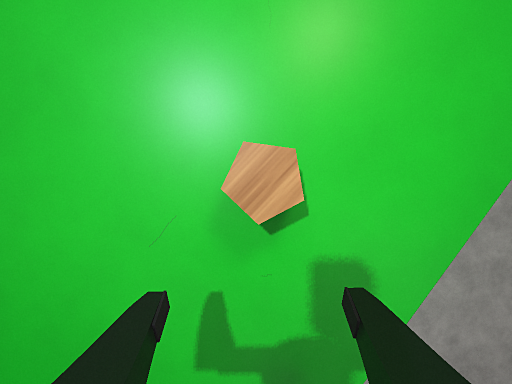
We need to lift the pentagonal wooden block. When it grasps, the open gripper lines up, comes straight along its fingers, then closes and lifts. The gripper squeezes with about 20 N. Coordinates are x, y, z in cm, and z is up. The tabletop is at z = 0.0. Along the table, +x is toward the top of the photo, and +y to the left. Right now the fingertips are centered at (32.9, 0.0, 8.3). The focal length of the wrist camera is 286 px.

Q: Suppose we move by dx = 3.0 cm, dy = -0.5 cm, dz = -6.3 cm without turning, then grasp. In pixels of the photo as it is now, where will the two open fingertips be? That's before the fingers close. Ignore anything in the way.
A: (202, 217) and (323, 215)

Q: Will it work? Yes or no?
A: No
